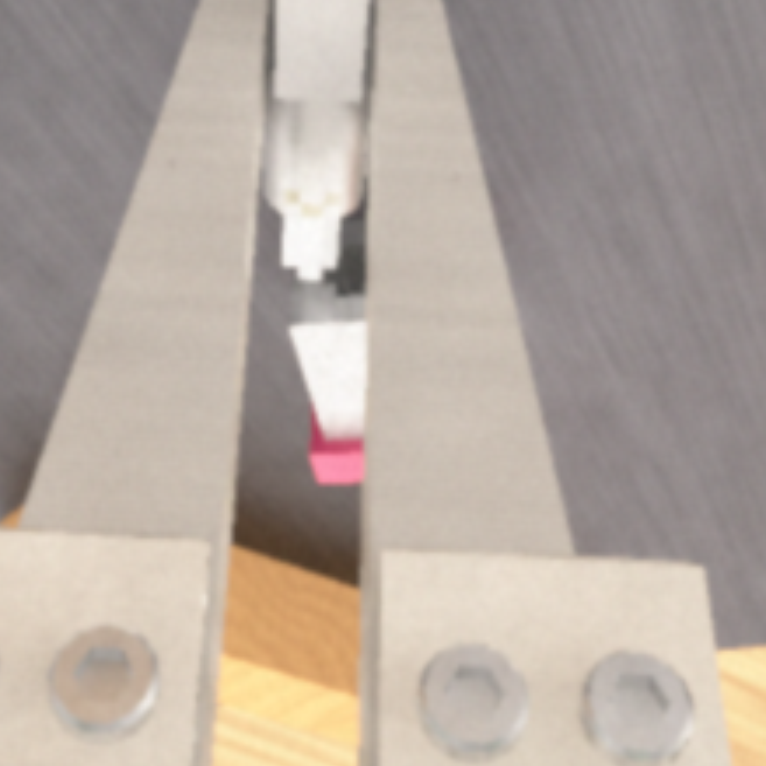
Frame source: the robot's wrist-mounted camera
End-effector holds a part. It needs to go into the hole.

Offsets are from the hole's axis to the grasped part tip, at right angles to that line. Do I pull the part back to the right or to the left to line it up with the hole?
right
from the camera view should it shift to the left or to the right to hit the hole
to the right
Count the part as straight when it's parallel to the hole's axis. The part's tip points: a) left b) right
a
